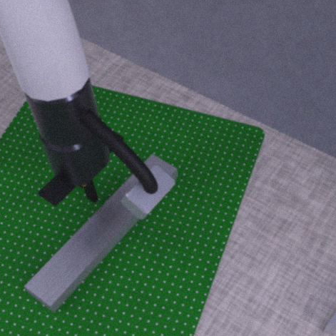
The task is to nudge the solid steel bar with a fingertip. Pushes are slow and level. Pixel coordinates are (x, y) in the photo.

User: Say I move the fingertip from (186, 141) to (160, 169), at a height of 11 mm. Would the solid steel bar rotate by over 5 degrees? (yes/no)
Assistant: no
